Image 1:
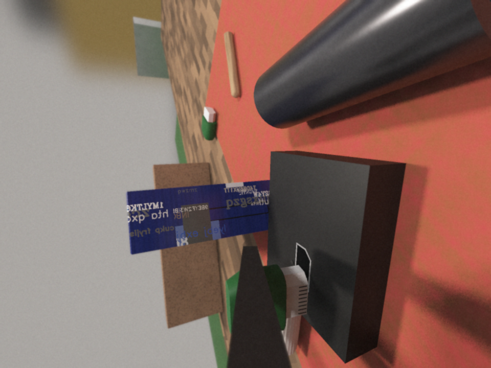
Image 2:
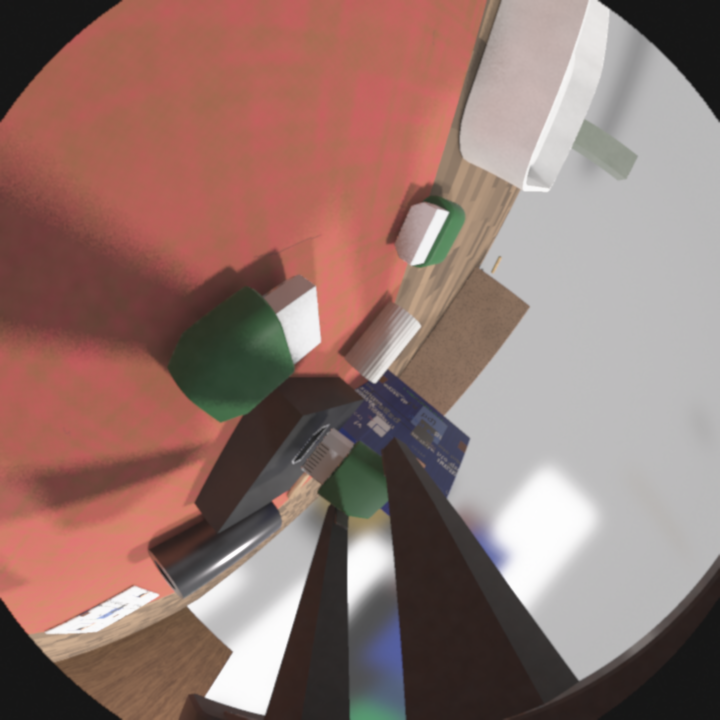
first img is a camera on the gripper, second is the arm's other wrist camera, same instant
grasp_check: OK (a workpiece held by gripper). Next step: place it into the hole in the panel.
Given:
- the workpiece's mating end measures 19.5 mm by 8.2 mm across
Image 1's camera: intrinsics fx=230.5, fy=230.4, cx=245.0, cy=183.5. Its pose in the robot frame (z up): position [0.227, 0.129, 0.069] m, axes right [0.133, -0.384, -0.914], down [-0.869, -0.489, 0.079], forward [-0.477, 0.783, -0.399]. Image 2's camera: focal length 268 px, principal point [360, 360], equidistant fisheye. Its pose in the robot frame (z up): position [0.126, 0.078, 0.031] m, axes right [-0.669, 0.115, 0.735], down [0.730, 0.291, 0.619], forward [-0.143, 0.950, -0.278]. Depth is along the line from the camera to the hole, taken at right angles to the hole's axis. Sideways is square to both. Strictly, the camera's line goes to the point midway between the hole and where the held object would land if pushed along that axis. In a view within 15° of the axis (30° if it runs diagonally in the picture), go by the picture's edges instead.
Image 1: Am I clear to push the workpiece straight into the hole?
Not yet. Swing the workpiece's tail end 5° down in the image and 9° toward the camera, pivoting on its tip. Move the workpiece 0.8 cm up in the image and 0.2 cm away from the camera. Then guide it straight in.
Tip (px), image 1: [302, 292]
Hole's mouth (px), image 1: [302, 270]
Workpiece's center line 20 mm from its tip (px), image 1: [255, 301]
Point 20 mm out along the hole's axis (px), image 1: [261, 281]
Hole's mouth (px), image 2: [308, 445]
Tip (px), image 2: [314, 450]
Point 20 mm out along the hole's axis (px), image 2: [345, 481]
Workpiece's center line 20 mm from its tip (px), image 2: [359, 483]
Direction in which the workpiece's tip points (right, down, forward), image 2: [-0.80, -0.59, 0.11]
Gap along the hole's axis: 0.5 cm
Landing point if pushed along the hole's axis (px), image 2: [306, 441]
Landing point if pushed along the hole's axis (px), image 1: [311, 289]
